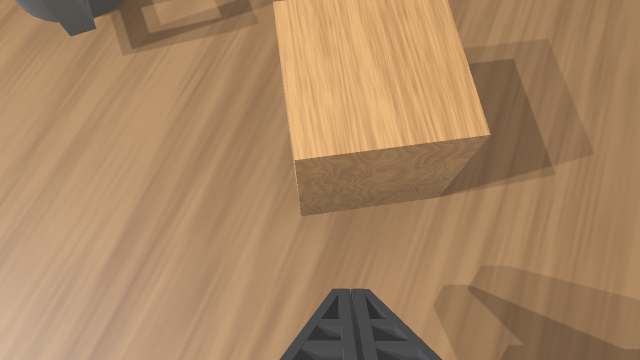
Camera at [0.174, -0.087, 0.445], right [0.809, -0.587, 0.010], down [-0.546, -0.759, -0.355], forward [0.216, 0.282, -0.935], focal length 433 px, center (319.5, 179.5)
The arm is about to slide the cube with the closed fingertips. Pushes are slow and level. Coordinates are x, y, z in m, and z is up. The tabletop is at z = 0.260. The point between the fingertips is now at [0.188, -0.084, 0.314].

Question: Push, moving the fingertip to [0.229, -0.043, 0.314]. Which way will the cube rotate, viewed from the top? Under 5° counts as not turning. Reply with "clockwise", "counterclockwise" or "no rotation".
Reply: no rotation

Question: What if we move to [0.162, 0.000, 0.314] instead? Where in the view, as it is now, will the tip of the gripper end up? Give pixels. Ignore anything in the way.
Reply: [133, 138]
